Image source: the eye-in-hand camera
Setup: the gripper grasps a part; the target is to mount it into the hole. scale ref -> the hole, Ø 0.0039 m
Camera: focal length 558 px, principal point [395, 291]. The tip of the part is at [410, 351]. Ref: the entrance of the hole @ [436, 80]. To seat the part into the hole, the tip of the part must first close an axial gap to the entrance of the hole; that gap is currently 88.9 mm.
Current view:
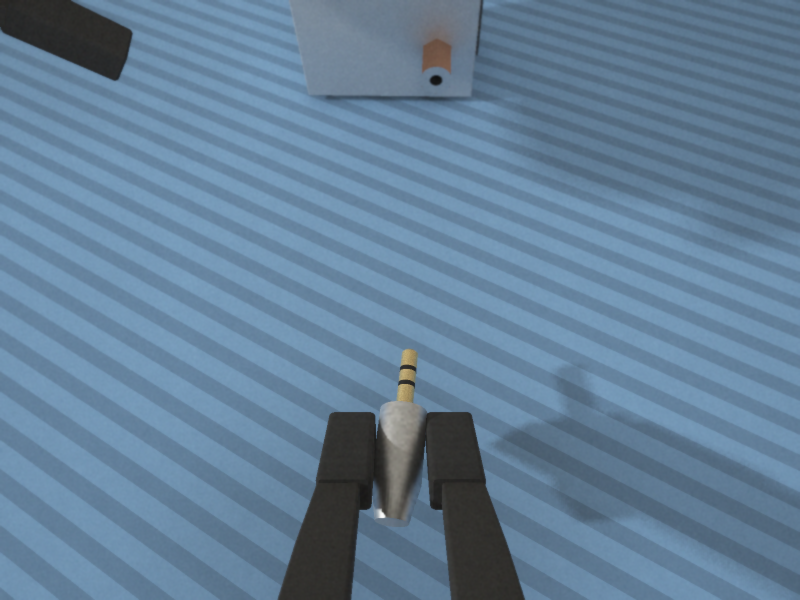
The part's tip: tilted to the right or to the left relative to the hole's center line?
right
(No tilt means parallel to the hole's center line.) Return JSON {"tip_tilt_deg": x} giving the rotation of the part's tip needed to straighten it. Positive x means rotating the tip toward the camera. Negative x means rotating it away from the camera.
{"tip_tilt_deg": 5.8}
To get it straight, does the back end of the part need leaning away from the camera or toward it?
Away from the camera
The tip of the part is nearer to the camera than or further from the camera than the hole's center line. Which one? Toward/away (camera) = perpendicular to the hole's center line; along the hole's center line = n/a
nearer
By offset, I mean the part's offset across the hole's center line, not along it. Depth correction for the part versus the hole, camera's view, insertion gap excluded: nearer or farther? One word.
farther
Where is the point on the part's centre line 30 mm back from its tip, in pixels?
[395, 491]
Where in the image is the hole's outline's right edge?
[442, 80]
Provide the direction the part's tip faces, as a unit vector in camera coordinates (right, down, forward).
[0.11, -0.80, 0.58]
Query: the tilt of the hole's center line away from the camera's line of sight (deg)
38.9 degrees
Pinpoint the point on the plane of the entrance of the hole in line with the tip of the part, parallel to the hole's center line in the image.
[423, 77]
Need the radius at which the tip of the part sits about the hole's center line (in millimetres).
3.7 mm
